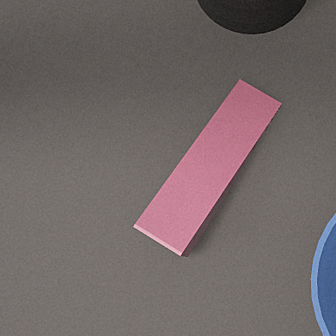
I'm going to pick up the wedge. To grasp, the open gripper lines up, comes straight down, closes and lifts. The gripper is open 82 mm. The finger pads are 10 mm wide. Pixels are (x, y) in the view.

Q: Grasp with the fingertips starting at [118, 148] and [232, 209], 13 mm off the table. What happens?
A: It's held firmly, and lifts cleanly.
